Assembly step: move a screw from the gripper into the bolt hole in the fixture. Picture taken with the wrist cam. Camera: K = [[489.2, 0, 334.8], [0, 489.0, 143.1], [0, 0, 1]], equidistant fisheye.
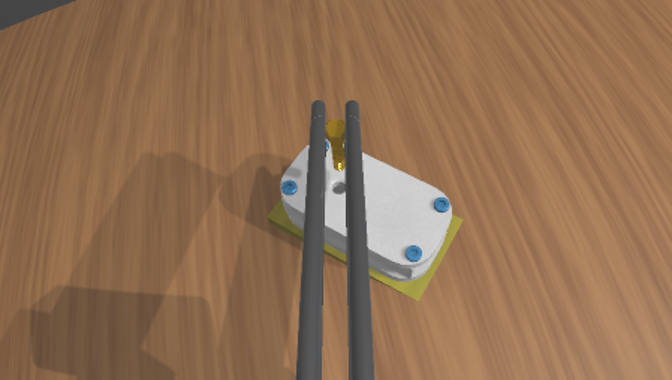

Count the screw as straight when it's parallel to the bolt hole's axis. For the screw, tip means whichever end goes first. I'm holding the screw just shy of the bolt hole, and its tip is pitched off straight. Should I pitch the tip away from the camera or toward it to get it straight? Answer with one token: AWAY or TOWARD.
TOWARD
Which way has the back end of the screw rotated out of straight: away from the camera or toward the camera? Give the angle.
Toward the camera, 2°
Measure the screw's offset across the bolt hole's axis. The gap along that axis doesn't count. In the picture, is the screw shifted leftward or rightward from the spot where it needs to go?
It's shifted rightward.
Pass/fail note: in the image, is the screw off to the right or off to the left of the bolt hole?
Off to the right
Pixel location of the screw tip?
(339, 166)
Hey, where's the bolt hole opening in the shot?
(338, 186)
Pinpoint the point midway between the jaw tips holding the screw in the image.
(335, 127)
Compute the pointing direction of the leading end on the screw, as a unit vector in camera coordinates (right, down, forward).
[0.06, 0.54, 0.84]
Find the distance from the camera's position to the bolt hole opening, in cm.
17.2 cm
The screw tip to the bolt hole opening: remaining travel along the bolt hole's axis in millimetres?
13.2 mm
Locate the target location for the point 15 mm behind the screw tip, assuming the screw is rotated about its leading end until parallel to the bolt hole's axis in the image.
(337, 139)
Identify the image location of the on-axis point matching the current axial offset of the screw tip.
(336, 166)
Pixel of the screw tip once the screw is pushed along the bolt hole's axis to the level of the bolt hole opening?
(341, 186)
